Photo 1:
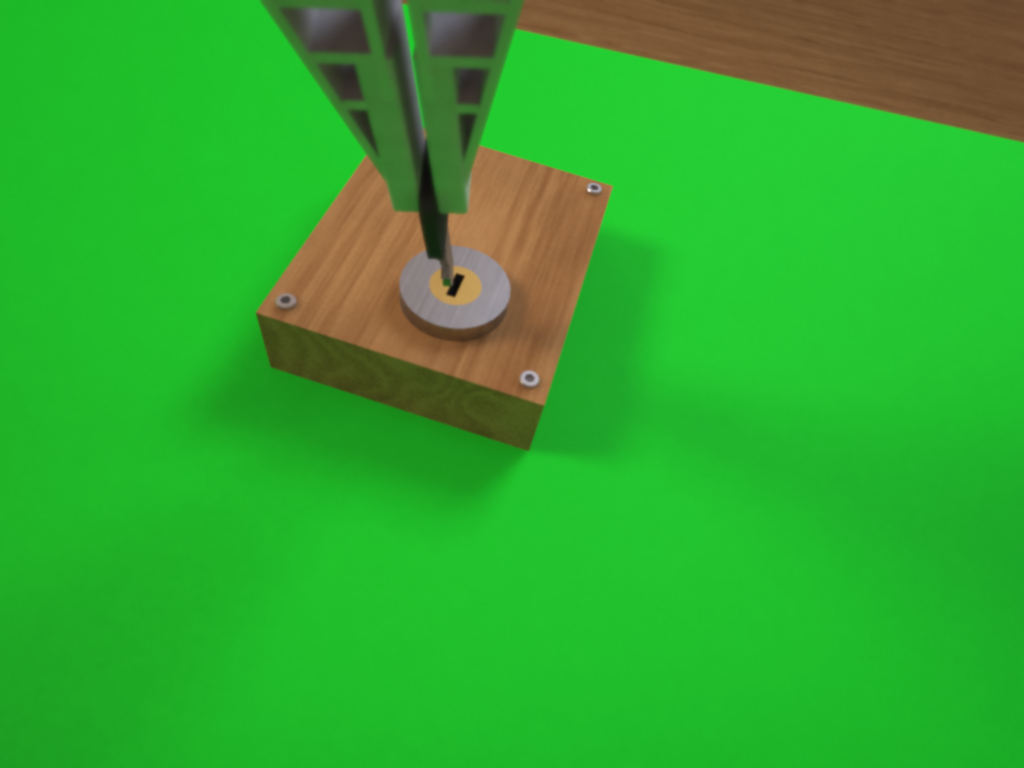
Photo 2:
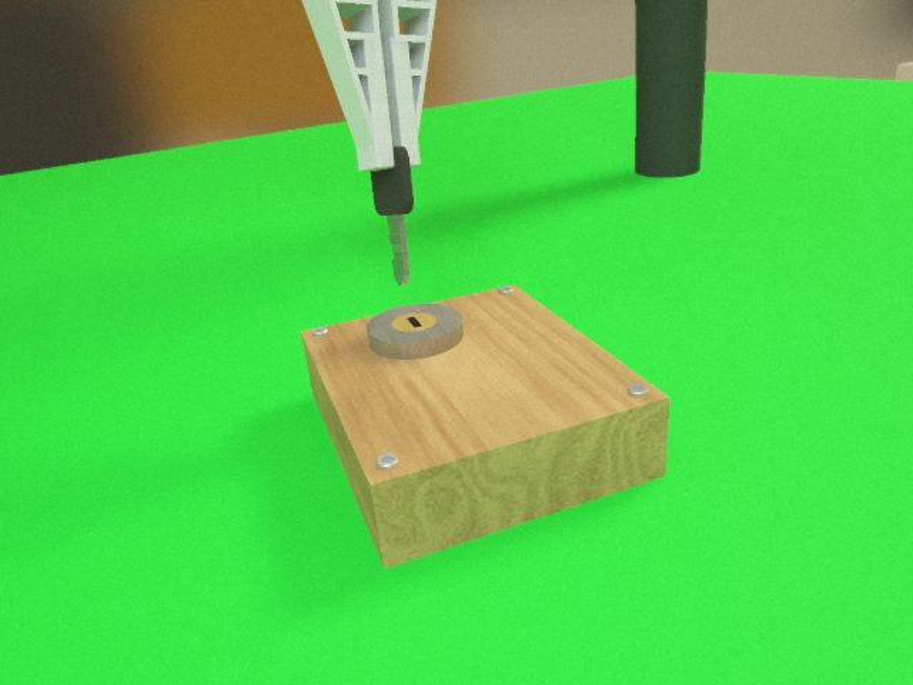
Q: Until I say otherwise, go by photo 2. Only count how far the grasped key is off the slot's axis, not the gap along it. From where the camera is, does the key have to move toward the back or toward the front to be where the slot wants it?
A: front
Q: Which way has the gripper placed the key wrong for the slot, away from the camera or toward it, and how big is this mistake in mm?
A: Away from the camera, 7.5 mm.
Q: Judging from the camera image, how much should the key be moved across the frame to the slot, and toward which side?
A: 2.3 mm toward the right
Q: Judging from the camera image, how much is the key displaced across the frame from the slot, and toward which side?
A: 2.3 mm toward the left
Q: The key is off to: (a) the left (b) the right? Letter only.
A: a
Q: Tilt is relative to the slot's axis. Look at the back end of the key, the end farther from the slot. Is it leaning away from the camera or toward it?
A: Away
